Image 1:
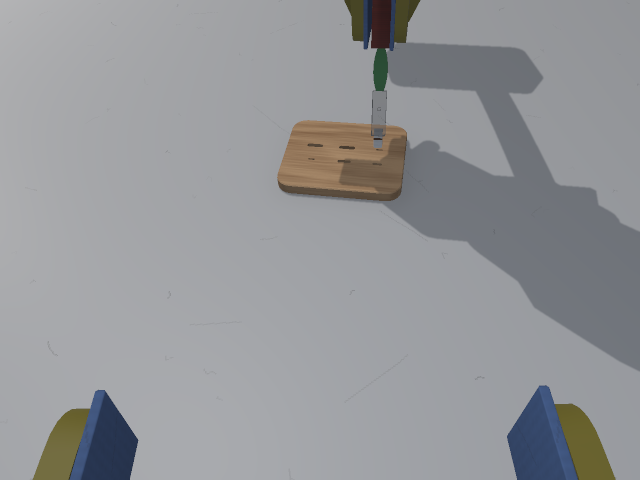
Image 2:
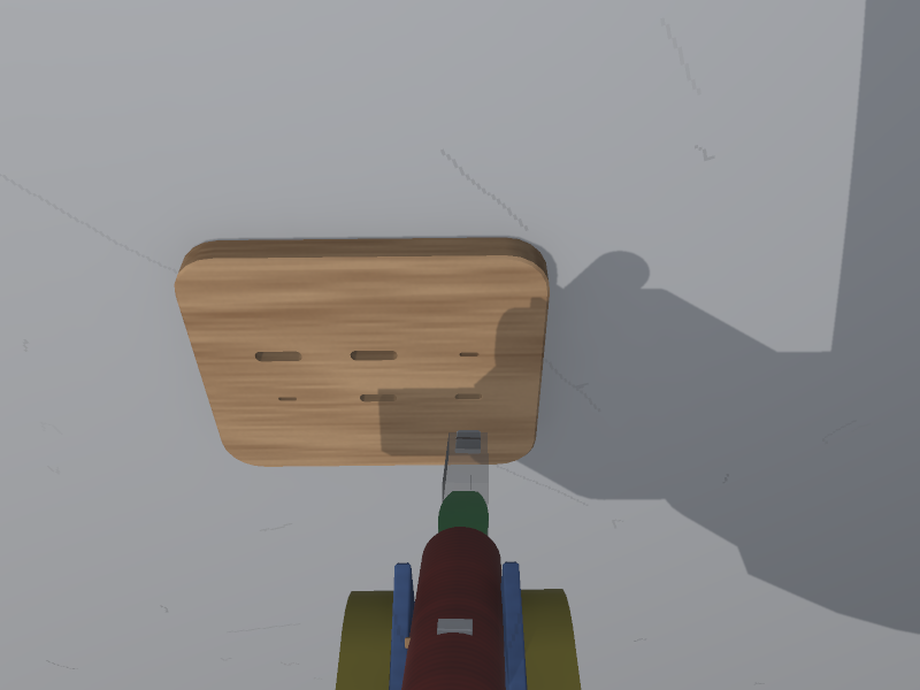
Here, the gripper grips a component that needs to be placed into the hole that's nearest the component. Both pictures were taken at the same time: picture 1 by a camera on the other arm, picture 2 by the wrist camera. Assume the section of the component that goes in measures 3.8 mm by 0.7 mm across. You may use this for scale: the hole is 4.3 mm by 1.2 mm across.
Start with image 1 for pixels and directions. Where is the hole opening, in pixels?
(377, 163)
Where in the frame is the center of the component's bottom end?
(377, 147)
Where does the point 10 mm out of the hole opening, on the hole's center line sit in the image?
(378, 146)
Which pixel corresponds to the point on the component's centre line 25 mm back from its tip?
(379, 88)
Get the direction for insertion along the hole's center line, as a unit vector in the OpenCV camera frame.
[0.05, 0.65, 0.76]
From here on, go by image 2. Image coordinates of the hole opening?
(468, 397)
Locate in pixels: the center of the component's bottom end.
(468, 431)
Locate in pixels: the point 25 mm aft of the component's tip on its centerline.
(464, 499)
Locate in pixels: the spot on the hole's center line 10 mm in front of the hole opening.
(470, 444)
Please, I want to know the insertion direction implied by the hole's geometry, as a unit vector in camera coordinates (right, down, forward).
[-0.01, -0.68, 0.73]
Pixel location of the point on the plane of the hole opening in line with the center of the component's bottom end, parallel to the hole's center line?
(467, 392)
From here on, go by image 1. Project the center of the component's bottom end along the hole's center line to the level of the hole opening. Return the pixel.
(377, 162)
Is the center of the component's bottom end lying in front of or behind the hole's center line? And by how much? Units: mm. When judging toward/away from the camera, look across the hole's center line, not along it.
Behind, 1 mm
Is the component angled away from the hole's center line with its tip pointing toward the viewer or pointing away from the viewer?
Toward
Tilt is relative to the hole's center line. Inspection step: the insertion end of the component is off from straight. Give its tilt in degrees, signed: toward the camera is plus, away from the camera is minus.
30°
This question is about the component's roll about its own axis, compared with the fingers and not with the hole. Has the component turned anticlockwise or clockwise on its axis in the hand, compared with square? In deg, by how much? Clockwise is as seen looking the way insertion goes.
Clockwise, 1 deg
